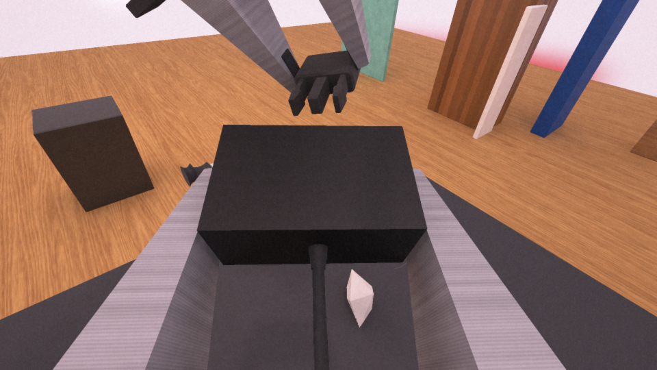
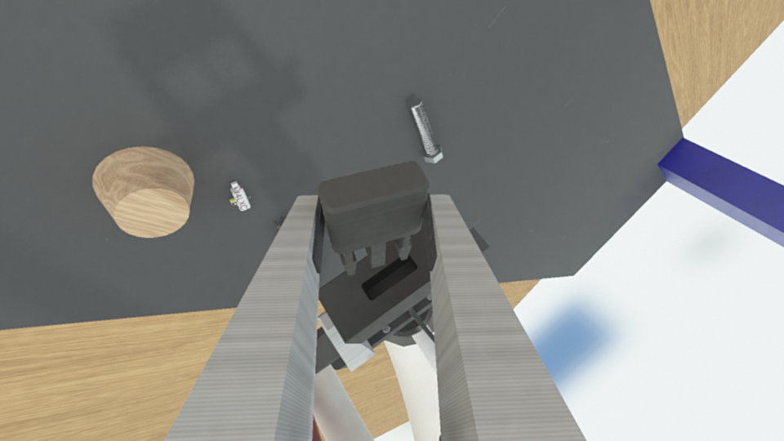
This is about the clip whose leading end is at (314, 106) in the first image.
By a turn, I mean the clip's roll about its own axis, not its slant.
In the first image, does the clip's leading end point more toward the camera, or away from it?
toward
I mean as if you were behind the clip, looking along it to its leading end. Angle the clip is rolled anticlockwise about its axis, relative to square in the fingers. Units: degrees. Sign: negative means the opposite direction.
17.0
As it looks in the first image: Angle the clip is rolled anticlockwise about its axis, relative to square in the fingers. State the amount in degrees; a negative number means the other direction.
-17.0
